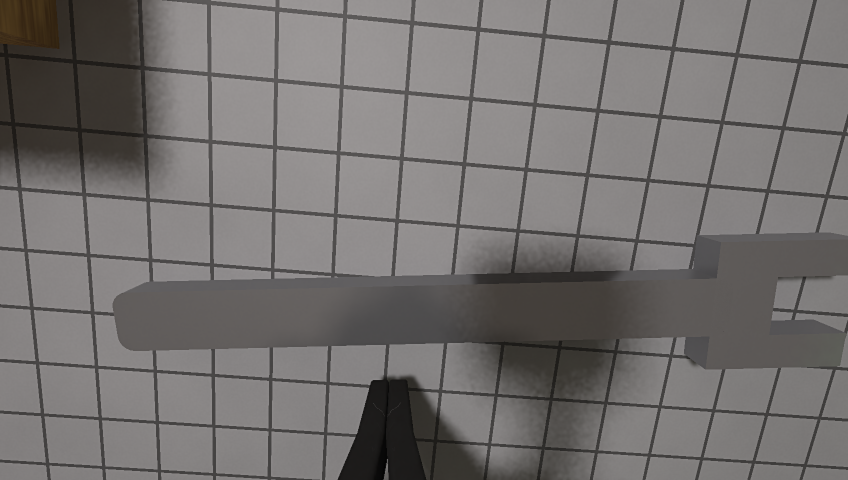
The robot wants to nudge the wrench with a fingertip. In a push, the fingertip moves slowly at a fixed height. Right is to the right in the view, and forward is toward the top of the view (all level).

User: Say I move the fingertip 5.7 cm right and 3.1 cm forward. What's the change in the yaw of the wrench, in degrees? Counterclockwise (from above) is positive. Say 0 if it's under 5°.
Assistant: 0

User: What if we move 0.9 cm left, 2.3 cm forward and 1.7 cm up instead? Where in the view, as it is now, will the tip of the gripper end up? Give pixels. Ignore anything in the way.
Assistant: (352, 353)

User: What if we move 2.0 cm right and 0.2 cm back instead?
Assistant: (452, 402)

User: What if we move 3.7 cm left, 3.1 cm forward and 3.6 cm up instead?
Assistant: (208, 363)
